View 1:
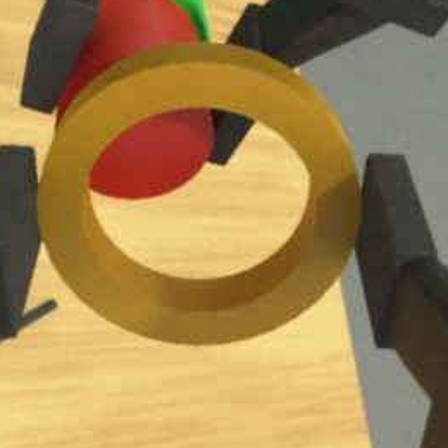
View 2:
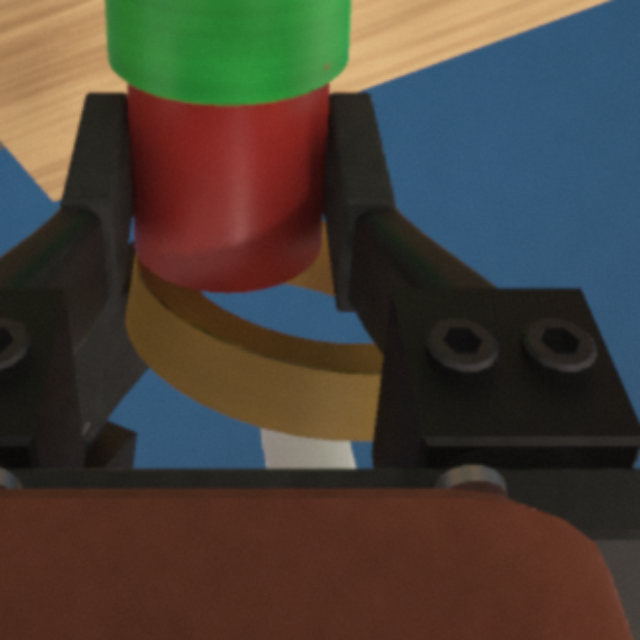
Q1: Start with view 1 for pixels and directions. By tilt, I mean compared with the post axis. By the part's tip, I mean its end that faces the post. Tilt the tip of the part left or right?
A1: Left
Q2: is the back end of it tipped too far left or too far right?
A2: left
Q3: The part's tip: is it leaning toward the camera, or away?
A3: away
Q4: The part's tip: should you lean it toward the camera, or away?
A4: toward
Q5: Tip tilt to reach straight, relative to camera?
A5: 13° toward the camera.
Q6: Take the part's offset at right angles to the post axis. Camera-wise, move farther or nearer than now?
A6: Nearer
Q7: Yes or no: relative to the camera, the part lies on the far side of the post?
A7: Yes
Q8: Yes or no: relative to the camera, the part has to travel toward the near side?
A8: Yes
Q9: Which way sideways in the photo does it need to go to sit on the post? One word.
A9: left
